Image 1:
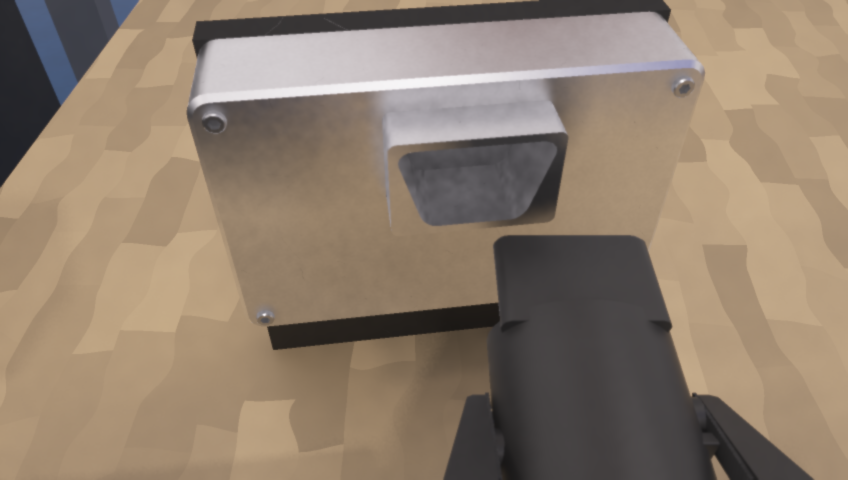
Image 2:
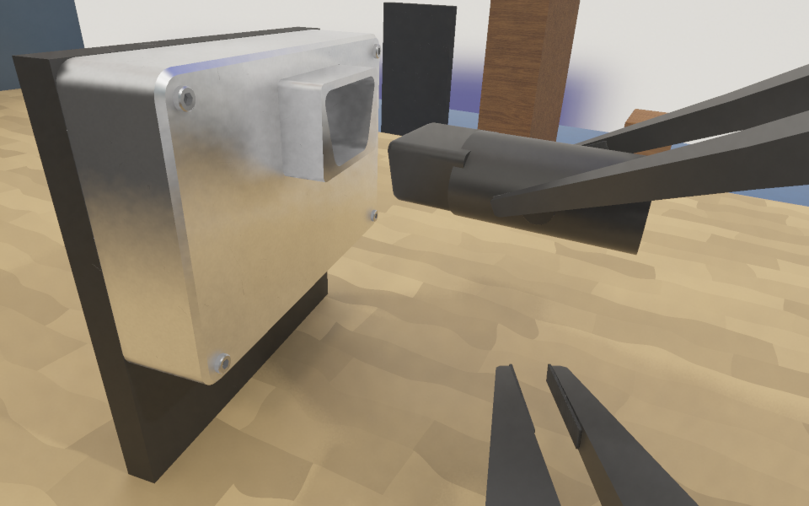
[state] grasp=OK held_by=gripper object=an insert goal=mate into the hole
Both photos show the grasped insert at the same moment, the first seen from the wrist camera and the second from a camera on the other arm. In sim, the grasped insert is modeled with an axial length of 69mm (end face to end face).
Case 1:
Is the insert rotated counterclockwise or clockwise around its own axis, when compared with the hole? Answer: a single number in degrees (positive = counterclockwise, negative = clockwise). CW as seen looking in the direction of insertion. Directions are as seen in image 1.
0

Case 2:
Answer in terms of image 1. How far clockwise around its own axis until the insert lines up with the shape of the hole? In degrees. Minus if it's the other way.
0

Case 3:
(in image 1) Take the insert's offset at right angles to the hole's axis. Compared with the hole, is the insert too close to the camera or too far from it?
Too far

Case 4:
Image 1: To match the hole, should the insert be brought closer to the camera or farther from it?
Closer

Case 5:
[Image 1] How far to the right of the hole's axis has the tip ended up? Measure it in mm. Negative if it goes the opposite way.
12

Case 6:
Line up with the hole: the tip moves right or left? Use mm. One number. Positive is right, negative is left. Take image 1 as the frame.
-12

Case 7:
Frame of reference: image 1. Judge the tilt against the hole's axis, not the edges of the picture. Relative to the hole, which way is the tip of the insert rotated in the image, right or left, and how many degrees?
Right, 7 degrees

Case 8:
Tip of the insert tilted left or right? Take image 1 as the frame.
Right
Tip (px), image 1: (563, 265)
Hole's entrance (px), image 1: (476, 186)
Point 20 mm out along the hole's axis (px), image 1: (495, 253)
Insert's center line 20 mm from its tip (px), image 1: (577, 339)
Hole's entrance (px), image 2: (352, 121)
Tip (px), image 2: (409, 161)
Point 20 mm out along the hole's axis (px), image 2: (421, 129)
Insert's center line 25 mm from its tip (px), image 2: (486, 175)
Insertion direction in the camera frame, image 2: [-0.95, -0.18, 0.27]
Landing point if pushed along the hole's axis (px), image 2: (374, 156)
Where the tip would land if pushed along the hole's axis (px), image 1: (549, 229)

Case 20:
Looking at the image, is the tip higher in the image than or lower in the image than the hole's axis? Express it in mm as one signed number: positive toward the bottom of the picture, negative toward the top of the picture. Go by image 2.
9

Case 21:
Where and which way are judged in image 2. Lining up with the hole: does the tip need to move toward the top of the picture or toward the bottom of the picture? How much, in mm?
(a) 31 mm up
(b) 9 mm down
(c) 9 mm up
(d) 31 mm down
c
